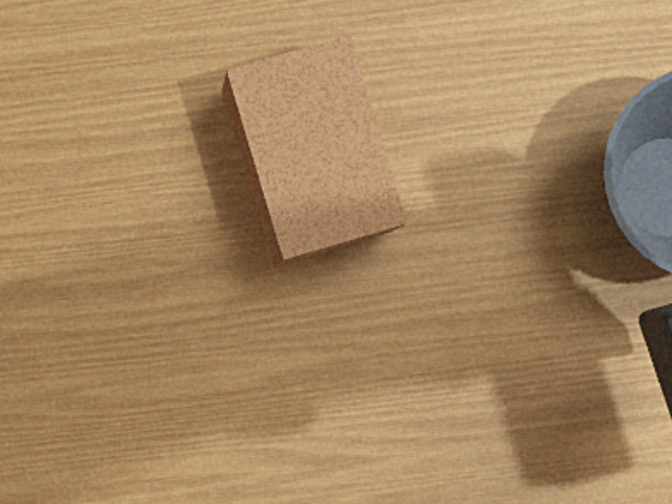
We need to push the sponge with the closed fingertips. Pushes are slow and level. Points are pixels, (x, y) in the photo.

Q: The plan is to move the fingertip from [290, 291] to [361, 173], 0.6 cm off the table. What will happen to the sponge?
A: It slides, and turns counterclockwise by about 25° (seen from above).

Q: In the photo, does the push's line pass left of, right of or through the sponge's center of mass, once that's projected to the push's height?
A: Right of it

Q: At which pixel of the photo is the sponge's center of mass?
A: [310, 154]

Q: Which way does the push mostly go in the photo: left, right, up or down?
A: up
